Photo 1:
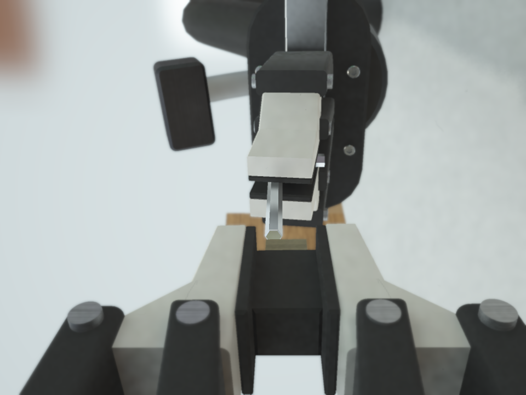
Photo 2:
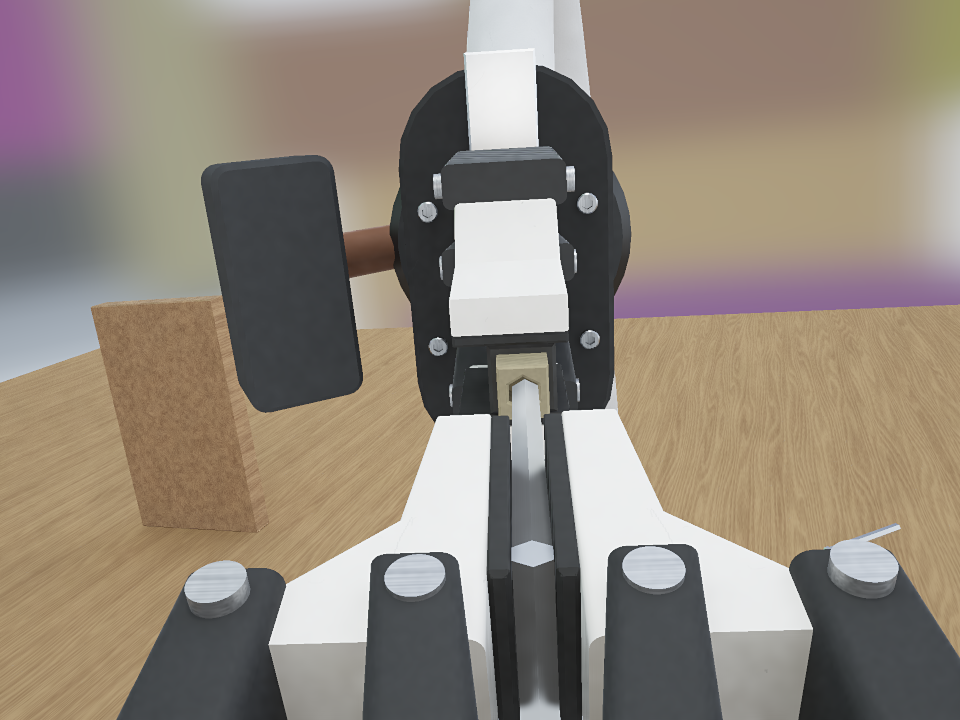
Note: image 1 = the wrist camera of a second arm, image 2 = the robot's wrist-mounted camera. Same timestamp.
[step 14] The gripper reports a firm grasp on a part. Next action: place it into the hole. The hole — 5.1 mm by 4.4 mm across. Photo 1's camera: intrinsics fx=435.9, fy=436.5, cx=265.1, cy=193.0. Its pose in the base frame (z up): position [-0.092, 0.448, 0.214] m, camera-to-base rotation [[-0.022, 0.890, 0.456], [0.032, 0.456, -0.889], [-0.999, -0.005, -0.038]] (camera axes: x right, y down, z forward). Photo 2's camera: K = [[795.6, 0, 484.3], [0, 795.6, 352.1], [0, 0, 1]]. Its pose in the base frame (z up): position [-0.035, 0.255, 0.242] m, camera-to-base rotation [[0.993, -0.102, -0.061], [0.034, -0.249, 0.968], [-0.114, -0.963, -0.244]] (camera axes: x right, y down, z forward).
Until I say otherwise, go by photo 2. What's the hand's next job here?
Shift the part 2.9 mm to the far side. Then guide it straight in.
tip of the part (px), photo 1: (273, 236)
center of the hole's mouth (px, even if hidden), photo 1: (286, 253)
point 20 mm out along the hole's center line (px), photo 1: (285, 208)
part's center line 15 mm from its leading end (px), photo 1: (274, 205)
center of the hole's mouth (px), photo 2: (523, 393)
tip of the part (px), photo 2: (525, 392)
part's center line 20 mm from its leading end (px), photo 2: (528, 453)
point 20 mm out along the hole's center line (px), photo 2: (526, 450)
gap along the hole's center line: 7.2 mm
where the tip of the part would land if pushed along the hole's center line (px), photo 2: (524, 375)
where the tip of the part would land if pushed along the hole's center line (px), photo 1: (273, 254)
